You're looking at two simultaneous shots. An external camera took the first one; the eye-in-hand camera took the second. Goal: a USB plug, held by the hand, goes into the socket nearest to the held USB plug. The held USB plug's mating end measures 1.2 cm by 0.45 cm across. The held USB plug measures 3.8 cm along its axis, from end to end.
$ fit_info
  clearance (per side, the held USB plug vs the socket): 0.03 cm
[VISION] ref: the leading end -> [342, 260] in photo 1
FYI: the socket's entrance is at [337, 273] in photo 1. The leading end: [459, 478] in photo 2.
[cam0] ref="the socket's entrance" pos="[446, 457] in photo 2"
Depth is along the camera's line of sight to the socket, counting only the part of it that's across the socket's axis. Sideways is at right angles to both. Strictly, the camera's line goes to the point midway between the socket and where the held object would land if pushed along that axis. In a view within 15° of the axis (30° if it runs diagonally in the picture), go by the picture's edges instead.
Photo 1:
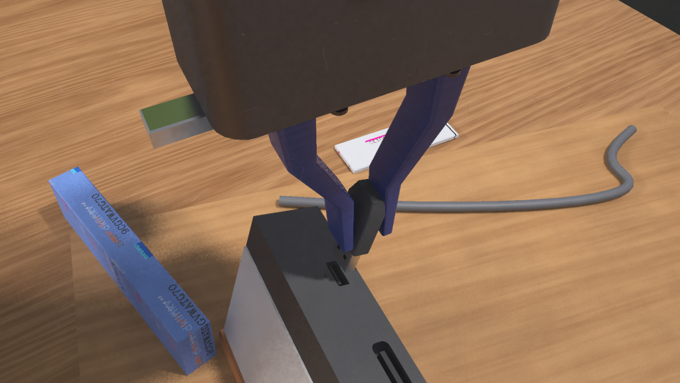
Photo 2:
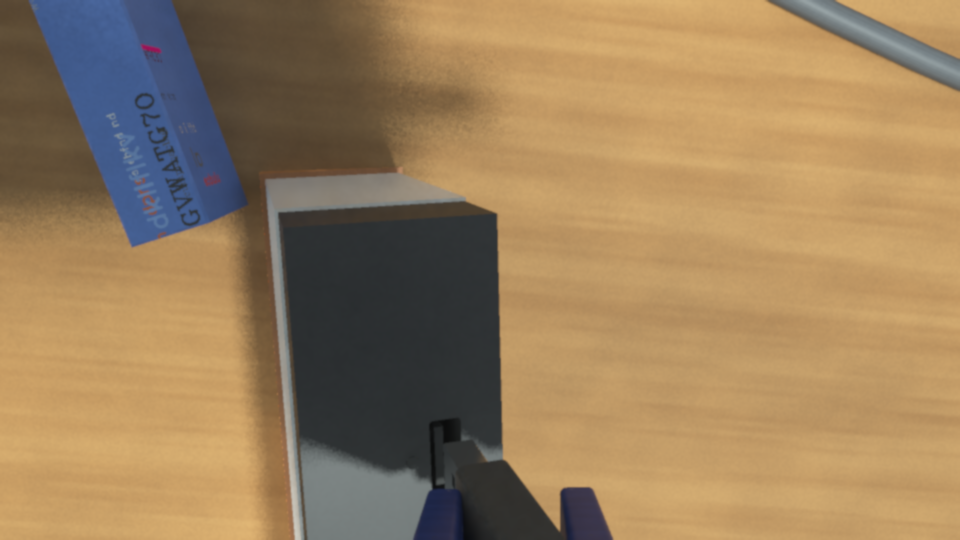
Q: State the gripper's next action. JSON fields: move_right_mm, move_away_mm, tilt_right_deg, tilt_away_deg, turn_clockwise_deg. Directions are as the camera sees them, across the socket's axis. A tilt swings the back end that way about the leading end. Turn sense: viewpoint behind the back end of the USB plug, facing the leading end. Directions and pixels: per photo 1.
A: {"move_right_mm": 0.0, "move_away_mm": 0.0, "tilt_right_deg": 0, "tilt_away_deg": 0, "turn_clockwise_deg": 0}
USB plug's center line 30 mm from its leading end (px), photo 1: [364, 206]
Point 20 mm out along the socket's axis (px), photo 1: [351, 239]
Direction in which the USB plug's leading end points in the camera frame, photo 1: [-0.27, 0.73, 0.63]
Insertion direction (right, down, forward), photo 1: [-0.27, 0.73, 0.63]
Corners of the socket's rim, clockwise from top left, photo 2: [428, 421], [460, 417], [463, 491], [432, 496]
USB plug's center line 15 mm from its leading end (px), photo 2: [489, 530]
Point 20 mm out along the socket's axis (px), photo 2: [483, 519]
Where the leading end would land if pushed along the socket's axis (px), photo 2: [446, 457]
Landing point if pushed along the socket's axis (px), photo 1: [337, 273]
